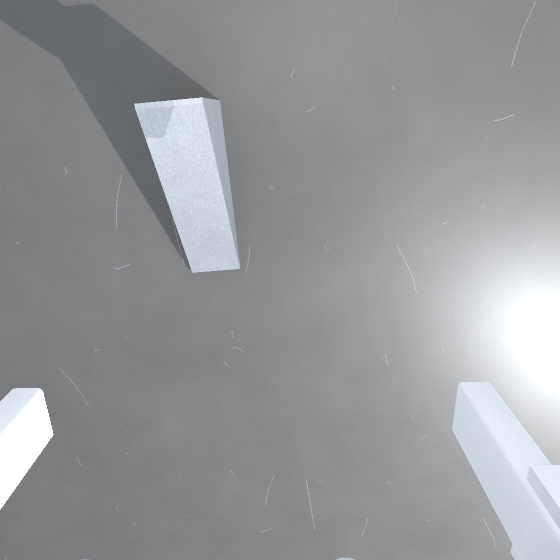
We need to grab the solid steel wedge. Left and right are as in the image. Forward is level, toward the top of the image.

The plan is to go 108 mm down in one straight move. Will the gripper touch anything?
No.
